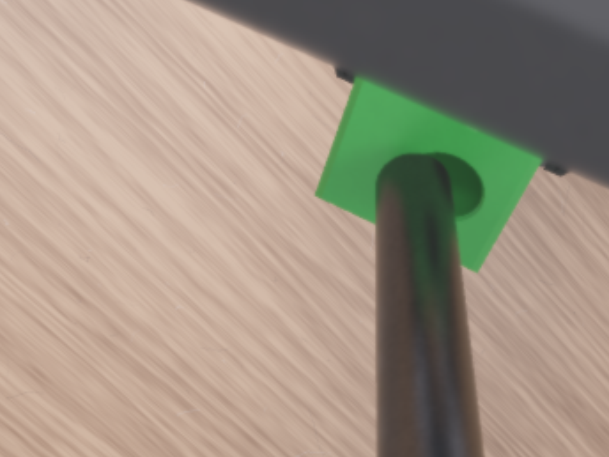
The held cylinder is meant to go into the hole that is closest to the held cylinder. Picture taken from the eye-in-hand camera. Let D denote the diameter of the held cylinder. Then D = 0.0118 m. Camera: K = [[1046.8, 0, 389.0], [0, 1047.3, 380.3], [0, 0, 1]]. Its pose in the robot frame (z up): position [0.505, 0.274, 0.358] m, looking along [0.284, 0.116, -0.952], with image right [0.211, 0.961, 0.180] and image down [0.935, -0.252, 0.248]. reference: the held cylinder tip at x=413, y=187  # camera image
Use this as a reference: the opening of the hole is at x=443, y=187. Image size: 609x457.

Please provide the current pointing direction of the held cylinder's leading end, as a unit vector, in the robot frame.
[-0.37, 0.24, -0.90]
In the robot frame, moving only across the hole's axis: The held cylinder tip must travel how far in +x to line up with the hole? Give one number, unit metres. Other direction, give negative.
0.0020
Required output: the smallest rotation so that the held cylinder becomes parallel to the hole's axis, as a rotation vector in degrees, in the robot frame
[19, 7, -6]
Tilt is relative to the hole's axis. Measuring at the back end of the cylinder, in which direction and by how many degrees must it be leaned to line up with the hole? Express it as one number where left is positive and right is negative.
+14°
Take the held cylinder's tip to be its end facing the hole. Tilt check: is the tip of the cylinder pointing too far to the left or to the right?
left
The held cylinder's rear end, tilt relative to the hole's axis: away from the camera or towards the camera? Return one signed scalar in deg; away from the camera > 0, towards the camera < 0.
-16
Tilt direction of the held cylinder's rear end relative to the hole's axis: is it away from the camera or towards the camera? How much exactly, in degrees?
Towards, 16°
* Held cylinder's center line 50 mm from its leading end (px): x=426, y=392
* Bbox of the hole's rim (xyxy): [406, 154, 481, 219]
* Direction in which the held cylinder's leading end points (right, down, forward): [-0.01, -0.62, 0.78]
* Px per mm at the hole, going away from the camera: 5.0
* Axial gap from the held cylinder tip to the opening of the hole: 0.0022 m
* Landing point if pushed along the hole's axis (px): x=417, y=179
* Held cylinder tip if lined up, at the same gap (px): x=439, y=196
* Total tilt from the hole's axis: 21°
